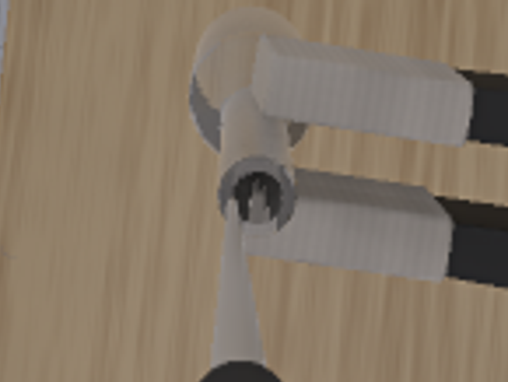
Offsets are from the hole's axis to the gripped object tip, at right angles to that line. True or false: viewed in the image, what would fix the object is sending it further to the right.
True

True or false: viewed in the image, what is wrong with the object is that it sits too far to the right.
False

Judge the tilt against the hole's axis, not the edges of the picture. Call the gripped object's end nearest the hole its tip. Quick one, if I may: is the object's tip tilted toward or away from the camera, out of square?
Toward

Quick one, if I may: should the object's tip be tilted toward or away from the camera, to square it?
Away

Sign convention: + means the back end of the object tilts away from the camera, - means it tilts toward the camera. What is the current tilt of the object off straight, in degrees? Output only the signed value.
+7.4
